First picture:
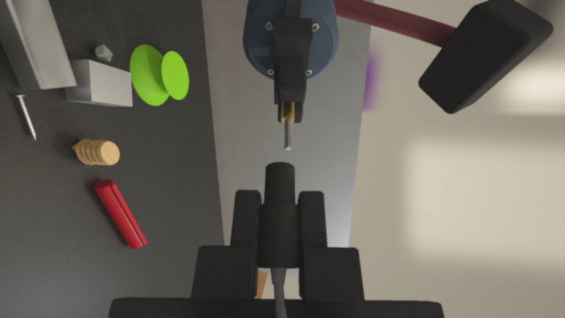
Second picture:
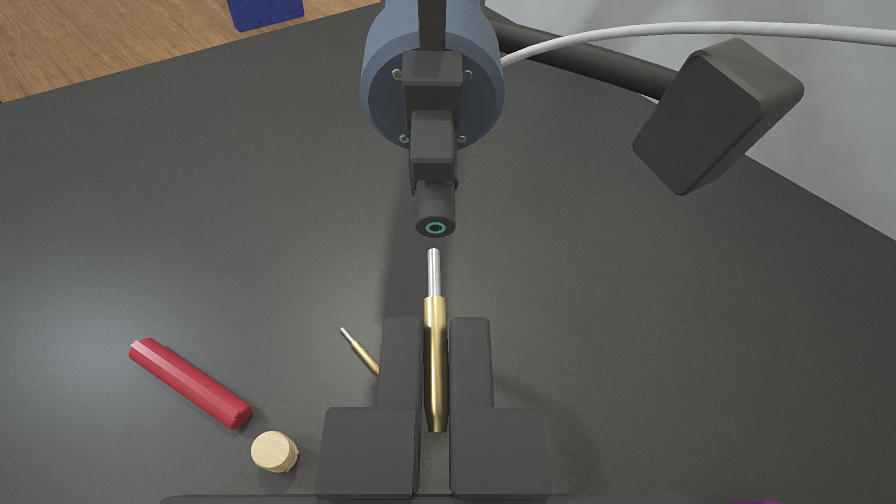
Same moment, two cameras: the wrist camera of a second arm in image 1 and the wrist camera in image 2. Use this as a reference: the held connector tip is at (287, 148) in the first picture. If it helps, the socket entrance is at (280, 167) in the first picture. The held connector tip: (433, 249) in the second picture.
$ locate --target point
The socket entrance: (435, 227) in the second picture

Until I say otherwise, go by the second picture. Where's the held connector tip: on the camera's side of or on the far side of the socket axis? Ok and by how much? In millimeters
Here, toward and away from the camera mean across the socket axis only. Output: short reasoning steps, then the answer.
The second picture: leading end at (433, 249), socket at (435, 227)
The first picture: leading end at (287, 148), socket at (280, 167)
Let g be the gap along the axis, d the offset away from the second picture's camera, and s the offset to the right in the second picture
s ≈ -0.7 mm
In the second picture it looks 7.3 mm out along the axis: 0.84 g + 0.54 d = 7.3
In the first picture it looks 3.8 mm across the axis (right is positive): -1.0 d = 3.8
Solving: g = 11.1 mm, d = -3.8 mm
Final answer: Camera's side, 3.8 mm
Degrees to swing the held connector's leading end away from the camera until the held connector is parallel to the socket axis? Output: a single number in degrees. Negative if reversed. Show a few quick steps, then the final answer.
If it were straight, the held connector would be seen about 61° from end-on
It's seen about 61° from end-on
Its tail end leans 61 - 61 = 0°
Final answer: 0
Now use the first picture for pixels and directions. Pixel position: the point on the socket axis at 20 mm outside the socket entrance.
(280, 133)
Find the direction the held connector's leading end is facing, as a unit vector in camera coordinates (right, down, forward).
[-0.01, 0.90, -0.43]
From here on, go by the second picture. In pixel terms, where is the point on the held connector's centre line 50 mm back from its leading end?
(437, 411)
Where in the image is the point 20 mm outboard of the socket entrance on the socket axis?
(435, 278)
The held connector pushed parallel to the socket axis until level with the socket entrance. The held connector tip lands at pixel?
(433, 222)
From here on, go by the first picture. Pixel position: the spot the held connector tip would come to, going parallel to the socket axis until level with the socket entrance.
(287, 168)
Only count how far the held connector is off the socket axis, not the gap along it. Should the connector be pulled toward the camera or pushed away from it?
pulled
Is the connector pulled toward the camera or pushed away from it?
pushed
